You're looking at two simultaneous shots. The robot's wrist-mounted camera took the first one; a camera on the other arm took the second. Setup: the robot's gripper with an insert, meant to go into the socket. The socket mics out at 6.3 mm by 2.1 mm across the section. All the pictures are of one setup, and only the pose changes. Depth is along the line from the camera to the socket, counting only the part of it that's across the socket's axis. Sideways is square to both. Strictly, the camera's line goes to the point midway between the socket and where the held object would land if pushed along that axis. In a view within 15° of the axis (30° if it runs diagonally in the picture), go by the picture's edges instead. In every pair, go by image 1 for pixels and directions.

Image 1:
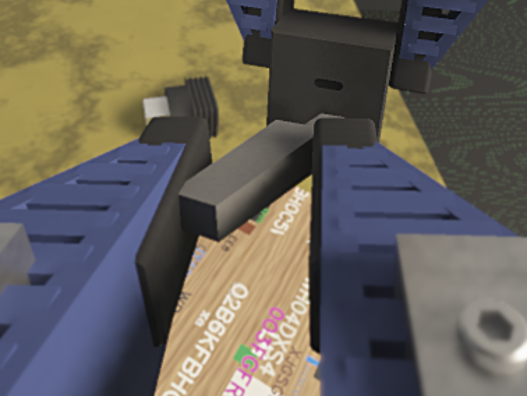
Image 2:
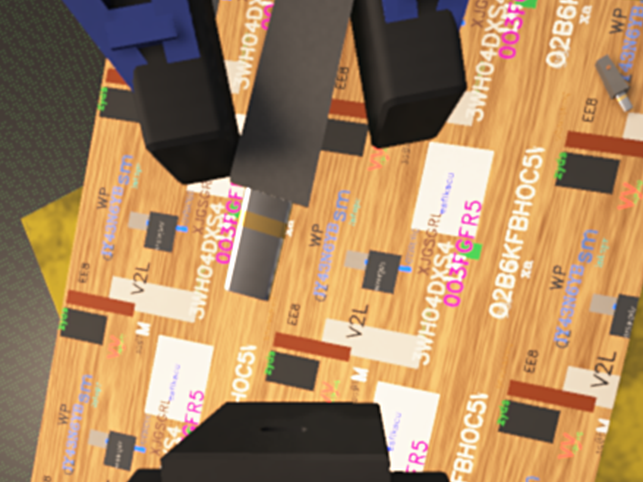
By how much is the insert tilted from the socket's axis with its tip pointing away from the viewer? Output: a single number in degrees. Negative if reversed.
1
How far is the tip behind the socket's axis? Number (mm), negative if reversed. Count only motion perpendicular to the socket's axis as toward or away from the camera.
-2.4
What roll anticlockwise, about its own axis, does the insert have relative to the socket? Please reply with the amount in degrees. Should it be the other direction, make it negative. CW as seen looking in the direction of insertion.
9
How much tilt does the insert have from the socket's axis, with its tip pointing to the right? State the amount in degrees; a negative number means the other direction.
18
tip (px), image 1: [332, 118]
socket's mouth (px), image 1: [328, 84]

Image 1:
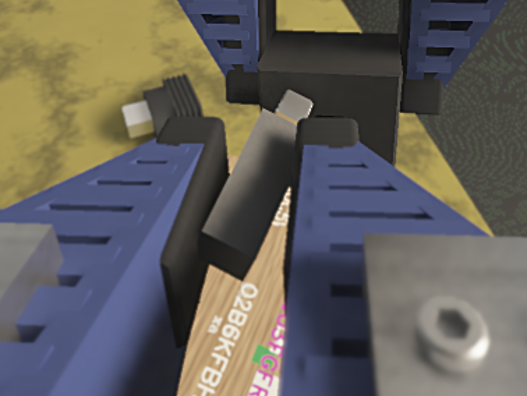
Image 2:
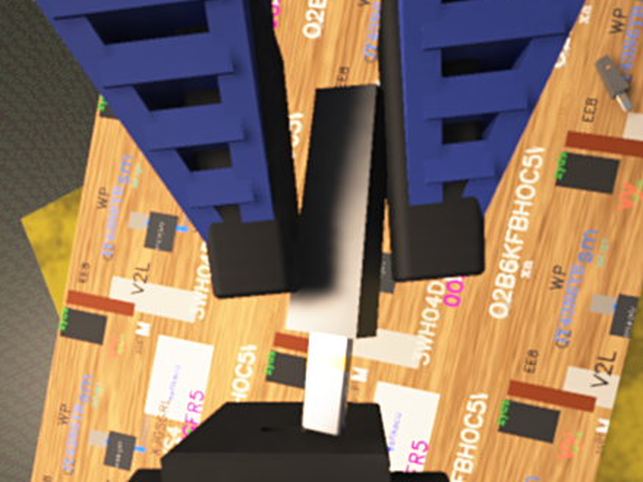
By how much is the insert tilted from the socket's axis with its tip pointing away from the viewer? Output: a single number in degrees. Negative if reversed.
-1
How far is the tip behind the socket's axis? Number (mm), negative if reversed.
-4.3
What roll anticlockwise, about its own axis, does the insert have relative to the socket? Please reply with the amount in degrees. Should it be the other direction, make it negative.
-25
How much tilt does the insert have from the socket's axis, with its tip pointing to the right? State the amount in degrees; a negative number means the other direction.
6
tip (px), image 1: [298, 97]
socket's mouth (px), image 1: [330, 120]

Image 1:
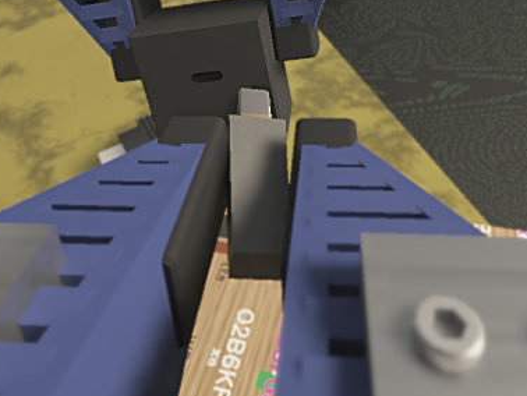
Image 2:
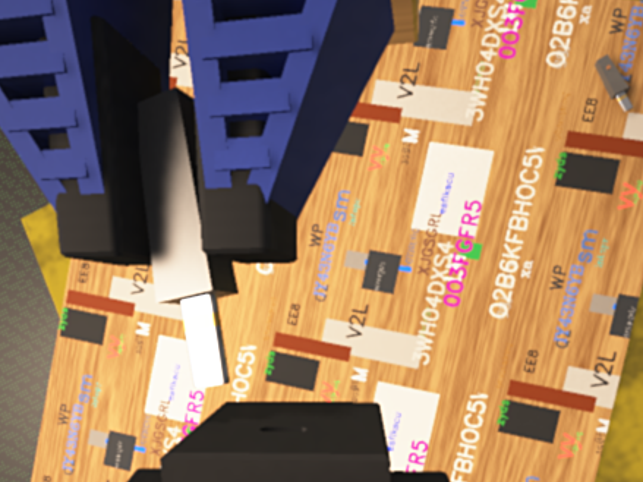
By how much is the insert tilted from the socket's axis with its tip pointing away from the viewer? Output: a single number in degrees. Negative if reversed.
-2
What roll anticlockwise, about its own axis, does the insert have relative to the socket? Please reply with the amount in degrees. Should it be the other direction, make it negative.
-20
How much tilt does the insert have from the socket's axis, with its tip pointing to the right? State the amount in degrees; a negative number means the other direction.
-11
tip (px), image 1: [253, 92]
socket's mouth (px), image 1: [206, 77]

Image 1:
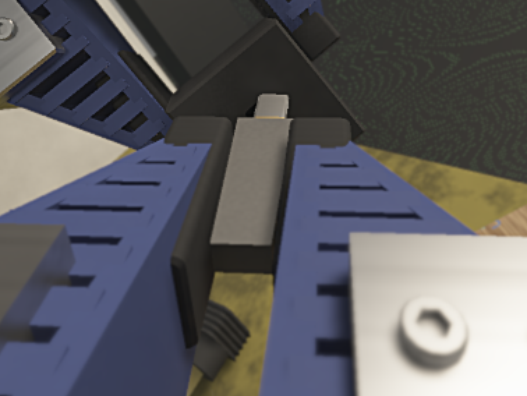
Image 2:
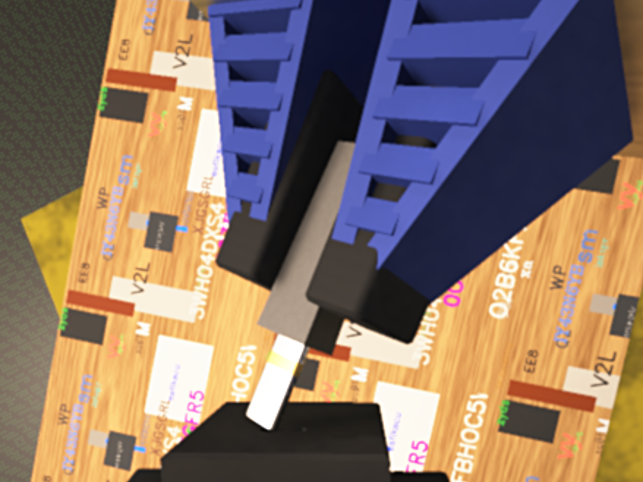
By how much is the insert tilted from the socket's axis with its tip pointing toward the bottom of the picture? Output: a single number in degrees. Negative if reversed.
-19
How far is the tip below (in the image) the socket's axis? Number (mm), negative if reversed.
-1.8
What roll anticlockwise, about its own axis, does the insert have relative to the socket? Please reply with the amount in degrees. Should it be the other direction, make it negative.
-37
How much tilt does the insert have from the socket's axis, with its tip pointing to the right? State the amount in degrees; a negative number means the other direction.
13
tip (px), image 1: [273, 97]
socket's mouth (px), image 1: [260, 106]

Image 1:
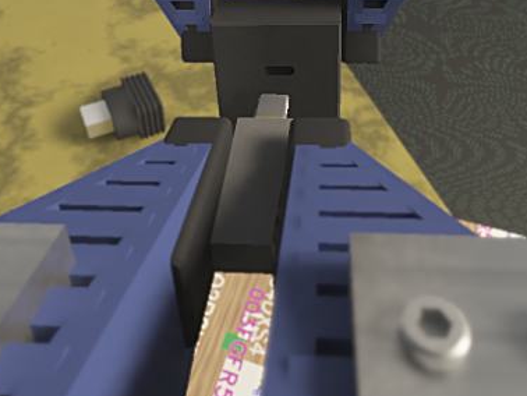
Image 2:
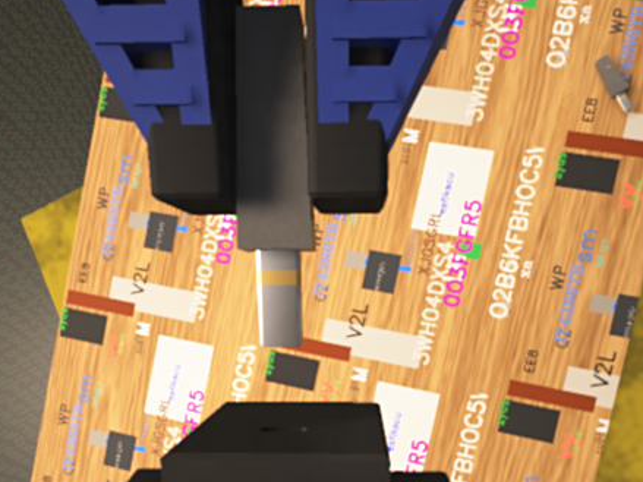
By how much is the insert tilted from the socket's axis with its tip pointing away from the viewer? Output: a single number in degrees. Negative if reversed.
0
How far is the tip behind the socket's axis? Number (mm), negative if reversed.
0.0
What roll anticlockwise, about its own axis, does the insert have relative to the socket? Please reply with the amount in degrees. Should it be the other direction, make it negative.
0
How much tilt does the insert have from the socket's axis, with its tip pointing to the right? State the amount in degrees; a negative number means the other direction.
0
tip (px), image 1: [273, 97]
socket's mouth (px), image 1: [279, 70]

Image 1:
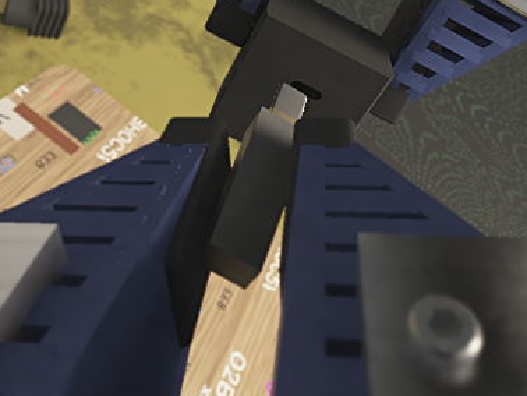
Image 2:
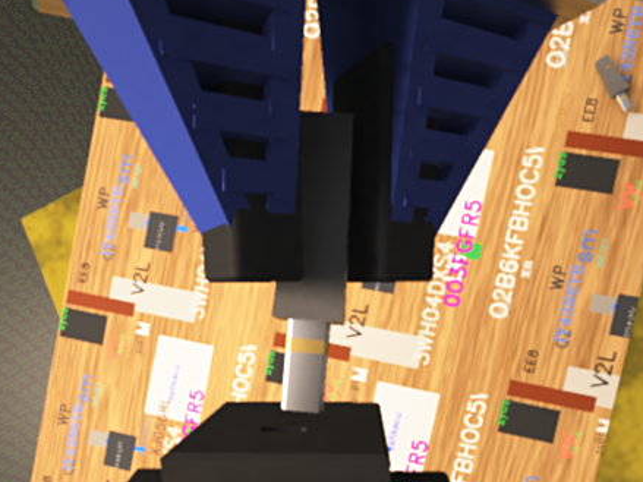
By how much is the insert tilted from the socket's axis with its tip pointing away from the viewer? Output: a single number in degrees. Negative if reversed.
-6
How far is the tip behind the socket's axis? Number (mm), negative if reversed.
-0.9
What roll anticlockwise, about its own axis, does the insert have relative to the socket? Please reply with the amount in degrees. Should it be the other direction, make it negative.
-1
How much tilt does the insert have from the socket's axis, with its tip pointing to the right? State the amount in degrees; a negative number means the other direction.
8
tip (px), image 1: [293, 91]
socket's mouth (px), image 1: [306, 90]
